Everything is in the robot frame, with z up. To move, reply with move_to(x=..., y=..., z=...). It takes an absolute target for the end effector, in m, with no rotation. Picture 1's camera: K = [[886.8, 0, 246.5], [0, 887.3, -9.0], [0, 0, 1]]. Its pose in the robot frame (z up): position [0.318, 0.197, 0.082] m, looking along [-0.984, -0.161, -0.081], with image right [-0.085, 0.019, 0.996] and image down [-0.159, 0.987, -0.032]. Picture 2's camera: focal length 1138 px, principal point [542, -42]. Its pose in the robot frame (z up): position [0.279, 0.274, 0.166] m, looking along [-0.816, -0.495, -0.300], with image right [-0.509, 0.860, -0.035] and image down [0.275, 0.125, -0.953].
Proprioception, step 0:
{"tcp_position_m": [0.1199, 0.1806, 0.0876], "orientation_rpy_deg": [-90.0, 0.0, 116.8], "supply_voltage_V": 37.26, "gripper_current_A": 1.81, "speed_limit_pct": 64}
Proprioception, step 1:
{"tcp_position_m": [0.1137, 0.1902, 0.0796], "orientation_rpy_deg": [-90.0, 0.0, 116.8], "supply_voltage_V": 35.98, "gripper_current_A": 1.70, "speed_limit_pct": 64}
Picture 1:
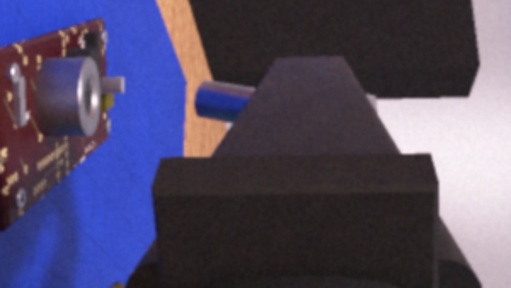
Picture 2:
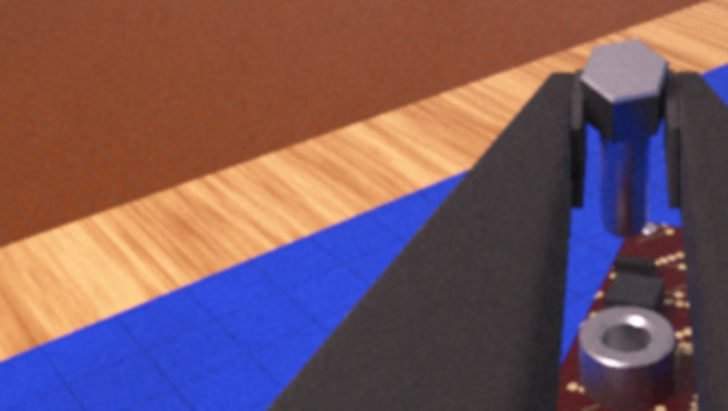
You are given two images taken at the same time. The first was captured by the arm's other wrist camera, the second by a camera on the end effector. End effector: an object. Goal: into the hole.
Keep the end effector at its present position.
move_to(x=0.1137, y=0.1902, z=0.0796)
